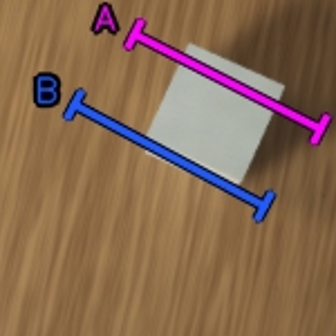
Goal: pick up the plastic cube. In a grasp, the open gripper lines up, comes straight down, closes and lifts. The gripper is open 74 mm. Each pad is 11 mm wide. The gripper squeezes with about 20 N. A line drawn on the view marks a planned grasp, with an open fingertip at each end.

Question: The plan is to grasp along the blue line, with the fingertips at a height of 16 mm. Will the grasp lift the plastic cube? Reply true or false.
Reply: true
